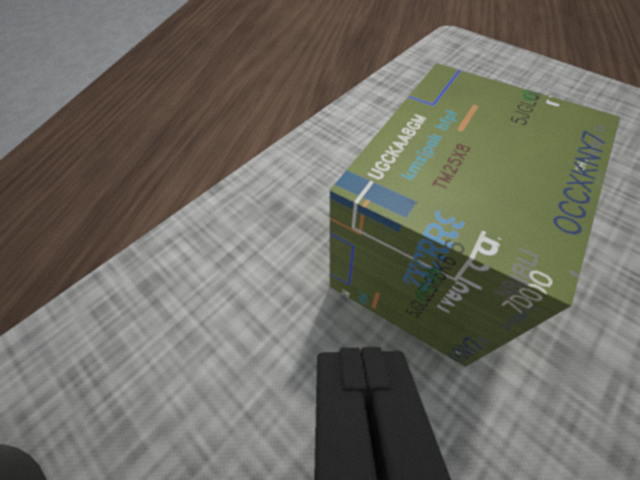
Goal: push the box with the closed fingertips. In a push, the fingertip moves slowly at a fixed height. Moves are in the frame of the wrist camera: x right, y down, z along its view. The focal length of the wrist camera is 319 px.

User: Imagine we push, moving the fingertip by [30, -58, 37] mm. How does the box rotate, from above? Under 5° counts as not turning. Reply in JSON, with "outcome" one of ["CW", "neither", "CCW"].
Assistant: {"outcome": "CW"}

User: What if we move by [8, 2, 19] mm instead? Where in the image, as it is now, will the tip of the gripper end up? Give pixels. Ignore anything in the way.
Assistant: [374, 361]

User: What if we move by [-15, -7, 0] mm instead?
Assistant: [314, 357]

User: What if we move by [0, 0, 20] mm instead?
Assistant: [353, 356]

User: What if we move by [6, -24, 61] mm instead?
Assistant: [356, 279]
